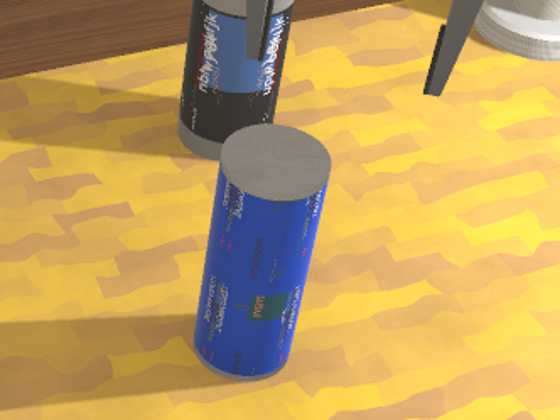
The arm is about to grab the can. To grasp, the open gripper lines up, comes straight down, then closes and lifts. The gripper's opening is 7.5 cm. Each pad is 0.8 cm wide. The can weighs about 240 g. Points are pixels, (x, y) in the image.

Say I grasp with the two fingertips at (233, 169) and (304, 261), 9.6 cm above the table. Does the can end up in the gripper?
Yes.
